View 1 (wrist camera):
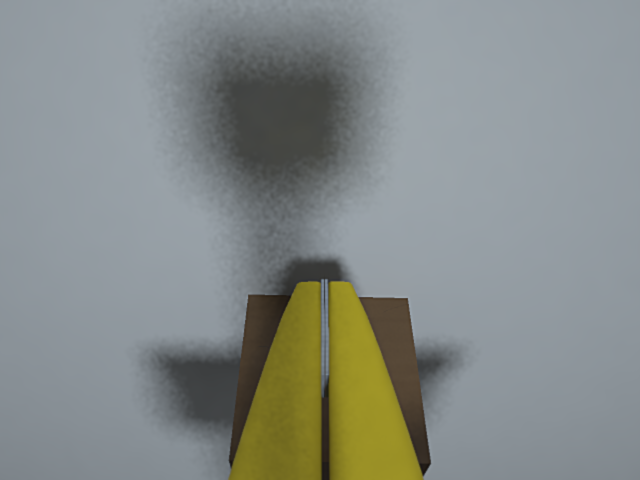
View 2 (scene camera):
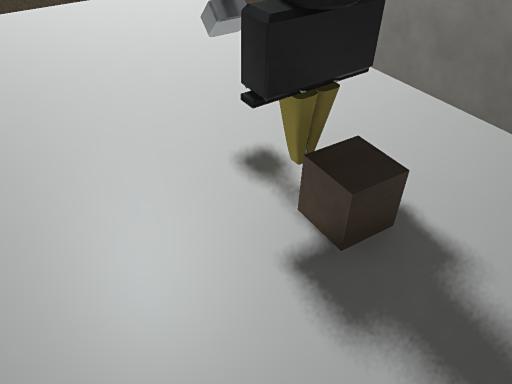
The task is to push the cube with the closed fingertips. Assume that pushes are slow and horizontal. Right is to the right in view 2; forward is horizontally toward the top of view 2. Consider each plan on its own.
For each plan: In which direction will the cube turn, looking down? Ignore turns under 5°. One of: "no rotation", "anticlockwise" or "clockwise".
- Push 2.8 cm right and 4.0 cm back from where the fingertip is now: no rotation
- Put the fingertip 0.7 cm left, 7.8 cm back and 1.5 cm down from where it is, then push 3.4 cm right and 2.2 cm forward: no rotation
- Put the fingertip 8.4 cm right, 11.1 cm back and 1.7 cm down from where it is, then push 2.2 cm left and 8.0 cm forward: anticlockwise
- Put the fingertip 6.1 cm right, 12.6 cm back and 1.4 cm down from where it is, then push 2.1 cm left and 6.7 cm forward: no rotation
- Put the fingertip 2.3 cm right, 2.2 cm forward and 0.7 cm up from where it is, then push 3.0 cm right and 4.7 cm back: clockwise
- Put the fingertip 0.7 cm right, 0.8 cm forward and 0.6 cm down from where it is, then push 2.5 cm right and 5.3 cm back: no rotation
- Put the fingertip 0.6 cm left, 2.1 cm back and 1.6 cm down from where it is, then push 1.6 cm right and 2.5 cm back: anticlockwise
